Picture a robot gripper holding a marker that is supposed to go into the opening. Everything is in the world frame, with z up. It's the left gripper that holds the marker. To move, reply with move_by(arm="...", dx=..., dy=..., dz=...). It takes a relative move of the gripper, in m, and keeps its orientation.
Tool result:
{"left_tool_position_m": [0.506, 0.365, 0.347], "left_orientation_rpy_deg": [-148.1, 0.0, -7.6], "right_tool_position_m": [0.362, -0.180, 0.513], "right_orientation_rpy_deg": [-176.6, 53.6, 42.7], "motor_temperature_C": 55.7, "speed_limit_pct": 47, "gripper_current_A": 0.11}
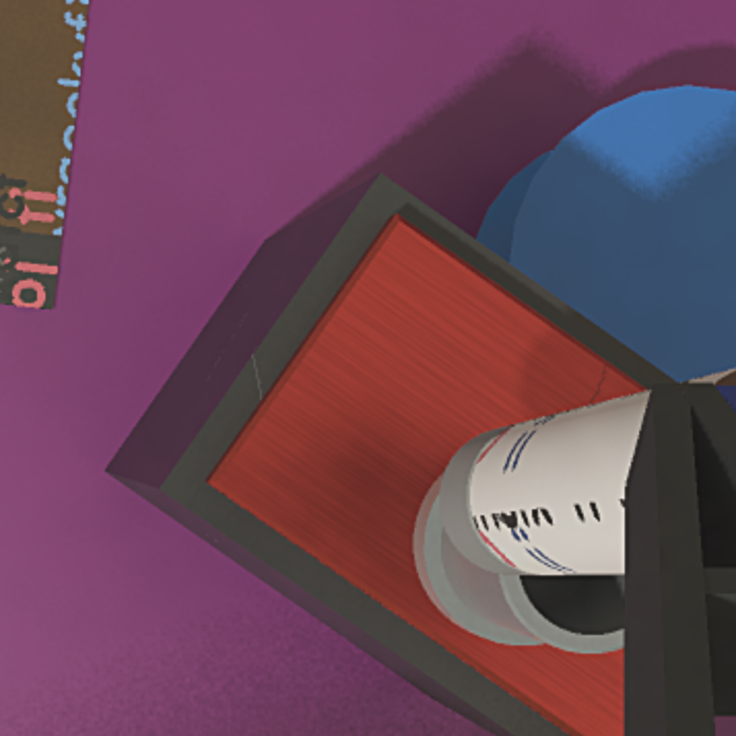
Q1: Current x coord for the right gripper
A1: 0.362
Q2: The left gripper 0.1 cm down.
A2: move_by(arm="left", dx=0.000, dy=0.000, dz=-0.001)
